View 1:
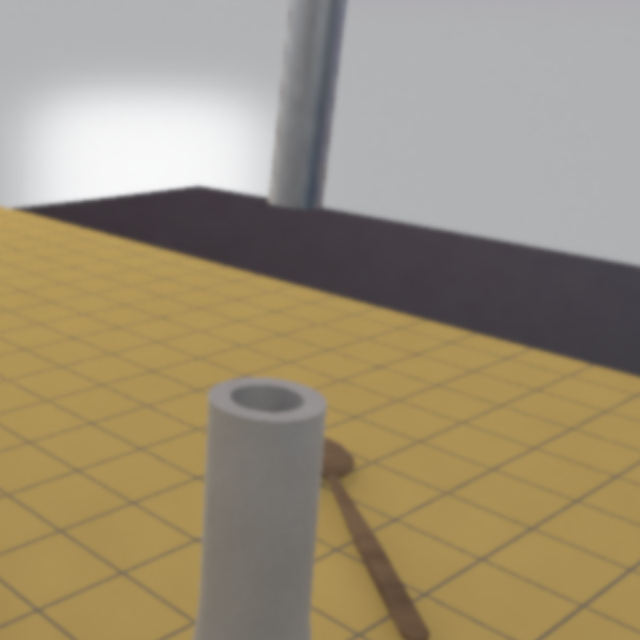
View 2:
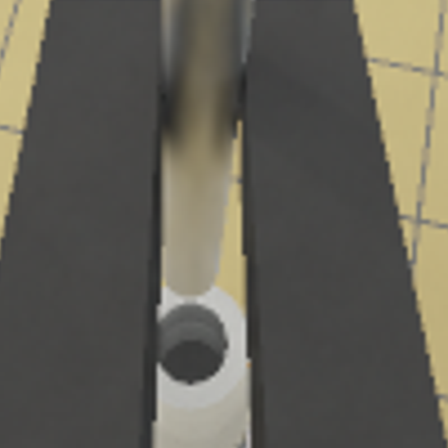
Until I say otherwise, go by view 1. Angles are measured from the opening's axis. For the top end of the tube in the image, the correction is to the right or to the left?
left
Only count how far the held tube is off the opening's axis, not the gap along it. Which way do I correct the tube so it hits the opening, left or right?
left
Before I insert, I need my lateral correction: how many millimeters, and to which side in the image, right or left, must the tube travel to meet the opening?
2.2 mm, left
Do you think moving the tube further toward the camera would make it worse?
No
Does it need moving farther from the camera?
No.
